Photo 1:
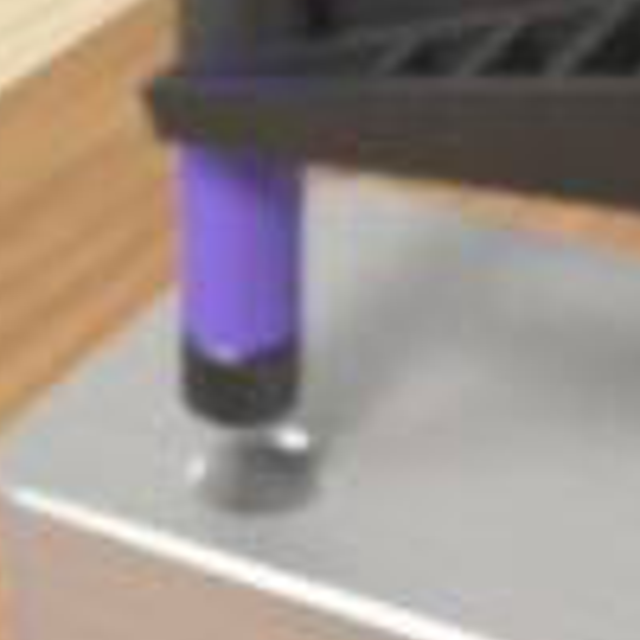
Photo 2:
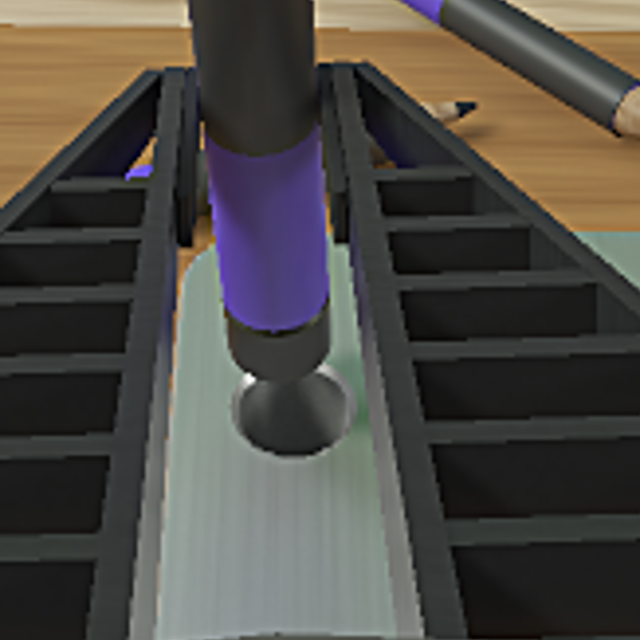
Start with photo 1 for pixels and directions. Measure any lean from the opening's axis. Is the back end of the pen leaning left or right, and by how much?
Right, 3.7°

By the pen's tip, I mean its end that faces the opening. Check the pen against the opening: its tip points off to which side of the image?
Left

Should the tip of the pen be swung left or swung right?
It should be swung right.

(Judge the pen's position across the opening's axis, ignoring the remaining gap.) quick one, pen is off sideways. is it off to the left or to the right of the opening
to the left

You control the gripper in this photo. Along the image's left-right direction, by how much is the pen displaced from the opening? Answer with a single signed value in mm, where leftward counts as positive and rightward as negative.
+1.4 mm

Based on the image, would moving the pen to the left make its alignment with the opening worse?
Yes

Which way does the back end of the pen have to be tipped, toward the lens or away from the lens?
Away from the lens

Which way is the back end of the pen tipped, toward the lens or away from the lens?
Toward the lens

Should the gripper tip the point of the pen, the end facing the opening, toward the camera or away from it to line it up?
Toward the camera
